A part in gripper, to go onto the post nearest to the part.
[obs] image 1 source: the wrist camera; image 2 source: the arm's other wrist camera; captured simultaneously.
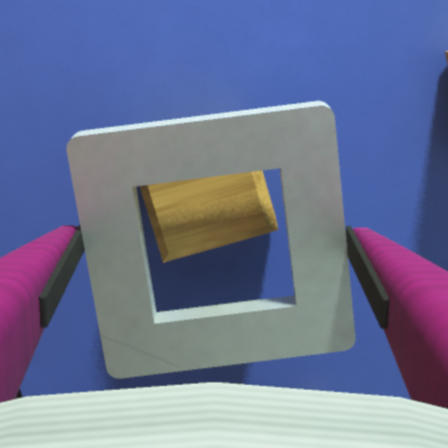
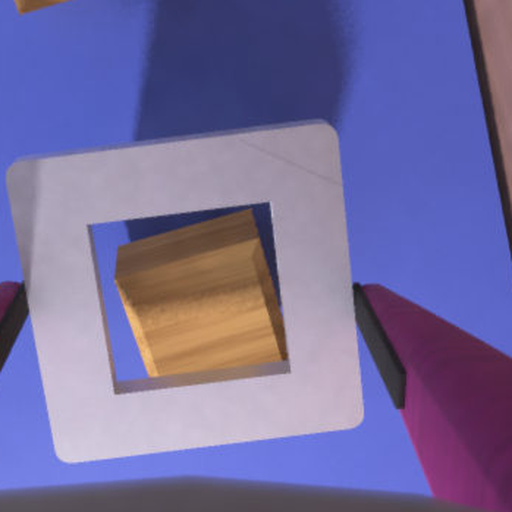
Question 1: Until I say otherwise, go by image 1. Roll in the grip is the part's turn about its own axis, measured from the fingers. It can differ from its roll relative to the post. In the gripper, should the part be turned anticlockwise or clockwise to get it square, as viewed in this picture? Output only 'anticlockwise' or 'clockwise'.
clockwise
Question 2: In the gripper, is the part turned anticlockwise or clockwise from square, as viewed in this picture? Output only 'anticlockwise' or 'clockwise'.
anticlockwise
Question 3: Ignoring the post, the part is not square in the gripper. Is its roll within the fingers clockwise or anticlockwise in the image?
Anticlockwise
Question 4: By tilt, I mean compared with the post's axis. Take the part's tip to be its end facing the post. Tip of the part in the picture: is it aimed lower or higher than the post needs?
higher
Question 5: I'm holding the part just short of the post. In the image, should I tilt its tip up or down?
Down
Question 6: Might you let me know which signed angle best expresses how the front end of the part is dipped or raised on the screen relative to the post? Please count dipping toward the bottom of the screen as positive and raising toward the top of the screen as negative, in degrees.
-6°
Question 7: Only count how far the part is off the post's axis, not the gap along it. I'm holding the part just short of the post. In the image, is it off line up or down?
down
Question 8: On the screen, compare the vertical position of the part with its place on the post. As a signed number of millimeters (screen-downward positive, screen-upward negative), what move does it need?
-9 mm
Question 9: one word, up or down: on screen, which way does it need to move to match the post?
up
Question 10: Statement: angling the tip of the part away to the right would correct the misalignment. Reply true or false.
true
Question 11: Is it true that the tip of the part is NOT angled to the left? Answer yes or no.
no
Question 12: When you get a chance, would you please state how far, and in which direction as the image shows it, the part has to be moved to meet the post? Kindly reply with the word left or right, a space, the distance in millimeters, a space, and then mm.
left 3 mm
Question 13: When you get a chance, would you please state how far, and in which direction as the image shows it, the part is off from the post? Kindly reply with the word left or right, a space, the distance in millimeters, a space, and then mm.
right 3 mm
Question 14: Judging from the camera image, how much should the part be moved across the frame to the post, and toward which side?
3 mm toward the left
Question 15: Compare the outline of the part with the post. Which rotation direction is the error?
Clockwise
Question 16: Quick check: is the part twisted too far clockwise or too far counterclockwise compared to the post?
clockwise
